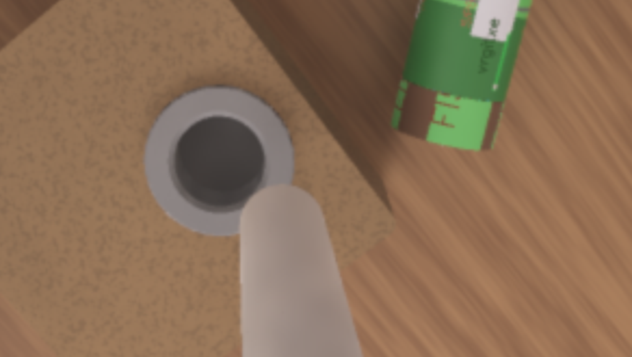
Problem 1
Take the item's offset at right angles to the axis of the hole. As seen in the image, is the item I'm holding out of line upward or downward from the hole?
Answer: downward

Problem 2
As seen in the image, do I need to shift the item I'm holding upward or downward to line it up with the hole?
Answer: upward

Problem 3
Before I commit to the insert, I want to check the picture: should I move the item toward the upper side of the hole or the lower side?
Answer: Move it toward the upper side in the picture.

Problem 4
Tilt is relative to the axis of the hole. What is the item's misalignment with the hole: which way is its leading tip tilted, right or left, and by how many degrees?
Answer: Left, 2 degrees

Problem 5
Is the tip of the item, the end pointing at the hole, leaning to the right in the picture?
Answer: No

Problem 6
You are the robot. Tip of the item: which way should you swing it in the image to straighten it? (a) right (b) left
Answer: a

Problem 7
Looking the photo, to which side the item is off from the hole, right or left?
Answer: Right

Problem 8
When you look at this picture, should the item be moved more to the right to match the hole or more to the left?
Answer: left
